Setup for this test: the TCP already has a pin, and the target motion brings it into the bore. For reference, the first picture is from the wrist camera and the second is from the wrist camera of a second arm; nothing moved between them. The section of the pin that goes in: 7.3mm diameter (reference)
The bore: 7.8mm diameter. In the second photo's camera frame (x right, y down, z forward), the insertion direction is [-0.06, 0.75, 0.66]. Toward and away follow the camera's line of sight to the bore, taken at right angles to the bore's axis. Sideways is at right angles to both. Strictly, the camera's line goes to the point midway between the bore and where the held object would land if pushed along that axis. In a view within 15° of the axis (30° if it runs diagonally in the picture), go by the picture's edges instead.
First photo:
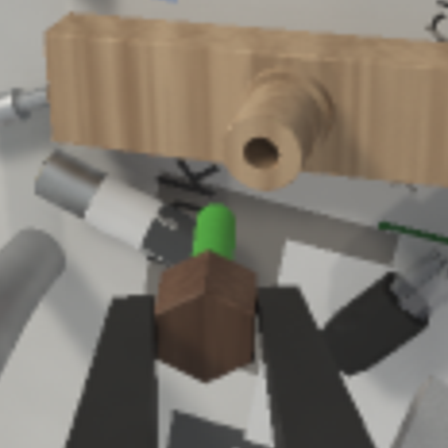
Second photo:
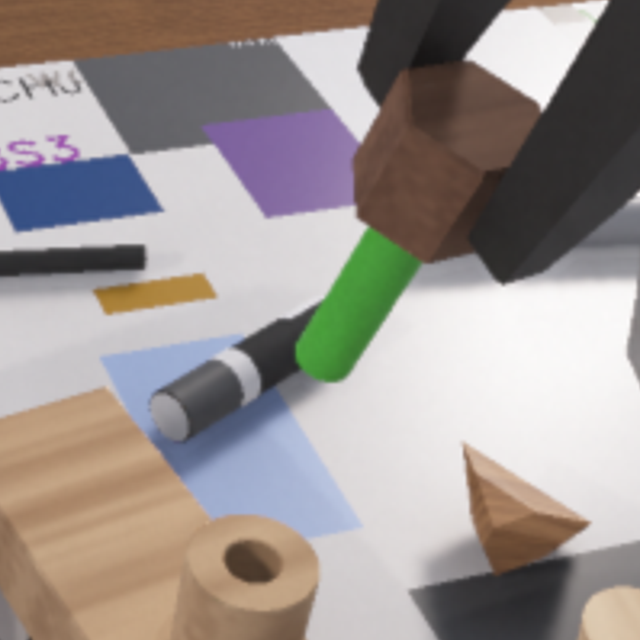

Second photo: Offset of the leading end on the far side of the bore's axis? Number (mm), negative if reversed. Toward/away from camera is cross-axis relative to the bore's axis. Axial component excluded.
1

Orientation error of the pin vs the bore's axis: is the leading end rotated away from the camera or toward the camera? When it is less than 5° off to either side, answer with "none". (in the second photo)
away

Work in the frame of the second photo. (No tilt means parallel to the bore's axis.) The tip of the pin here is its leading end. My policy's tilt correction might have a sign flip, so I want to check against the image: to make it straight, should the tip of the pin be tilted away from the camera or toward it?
The tip should be tilted toward the camera.

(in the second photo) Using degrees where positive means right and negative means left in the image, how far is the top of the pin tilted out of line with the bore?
13°
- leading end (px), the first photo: (216,222)
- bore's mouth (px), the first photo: (261,154)
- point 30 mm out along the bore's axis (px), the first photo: (219,220)
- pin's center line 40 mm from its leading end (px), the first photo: (205,334)
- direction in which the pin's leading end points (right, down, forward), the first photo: [0.06, -0.24, 0.97]
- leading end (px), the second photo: (323,358)
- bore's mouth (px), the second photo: (253,560)
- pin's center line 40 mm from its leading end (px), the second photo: (471,122)
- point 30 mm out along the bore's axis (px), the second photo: (289,394)
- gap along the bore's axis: 36 mm
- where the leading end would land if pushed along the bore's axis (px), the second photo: (277,560)
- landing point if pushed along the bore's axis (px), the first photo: (266,142)

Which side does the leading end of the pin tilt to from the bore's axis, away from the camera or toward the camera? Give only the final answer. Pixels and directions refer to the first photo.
away

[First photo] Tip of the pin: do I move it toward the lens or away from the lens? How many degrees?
Toward the lens, 11°
